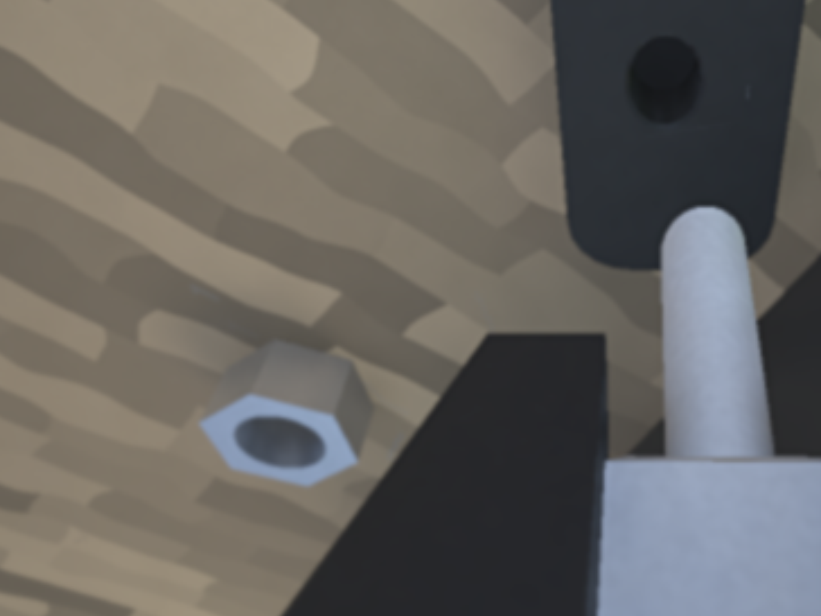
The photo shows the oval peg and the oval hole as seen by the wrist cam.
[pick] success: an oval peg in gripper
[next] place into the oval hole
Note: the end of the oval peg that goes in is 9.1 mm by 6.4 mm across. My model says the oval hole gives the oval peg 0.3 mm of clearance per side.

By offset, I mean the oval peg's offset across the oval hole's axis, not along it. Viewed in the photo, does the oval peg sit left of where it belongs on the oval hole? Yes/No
No
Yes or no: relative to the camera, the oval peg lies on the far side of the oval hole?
Yes
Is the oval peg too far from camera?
Yes
